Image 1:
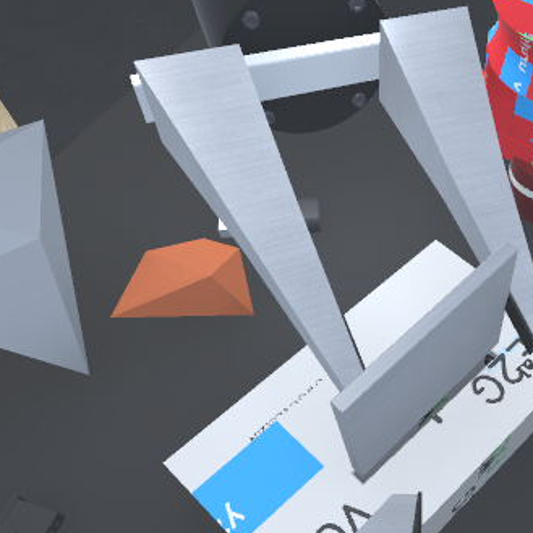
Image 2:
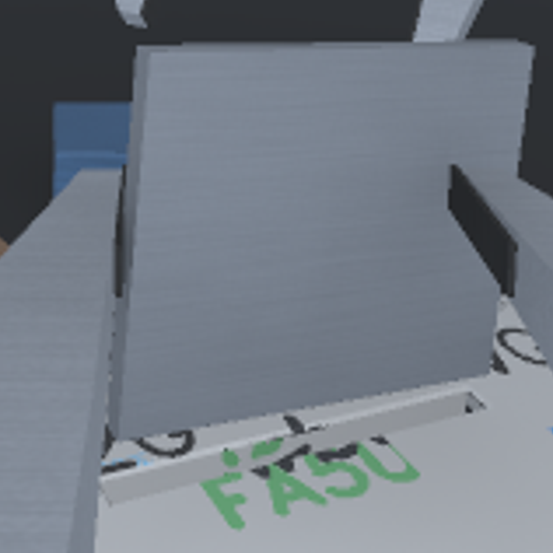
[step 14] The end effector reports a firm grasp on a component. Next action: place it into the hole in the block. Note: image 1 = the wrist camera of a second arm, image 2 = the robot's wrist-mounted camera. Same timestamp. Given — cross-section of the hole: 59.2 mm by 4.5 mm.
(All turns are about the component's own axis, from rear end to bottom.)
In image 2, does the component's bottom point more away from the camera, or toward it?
away
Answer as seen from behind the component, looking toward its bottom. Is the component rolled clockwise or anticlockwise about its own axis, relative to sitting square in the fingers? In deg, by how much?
anticlockwise, 25 degrees
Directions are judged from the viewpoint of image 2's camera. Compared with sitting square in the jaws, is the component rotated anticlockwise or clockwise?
anticlockwise
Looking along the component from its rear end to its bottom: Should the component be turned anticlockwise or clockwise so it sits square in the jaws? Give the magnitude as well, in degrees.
clockwise, 25 degrees
